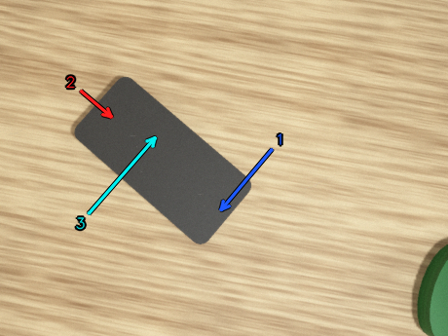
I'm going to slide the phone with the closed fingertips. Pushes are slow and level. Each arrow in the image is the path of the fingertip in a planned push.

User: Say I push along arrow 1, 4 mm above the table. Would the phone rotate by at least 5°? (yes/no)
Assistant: yes
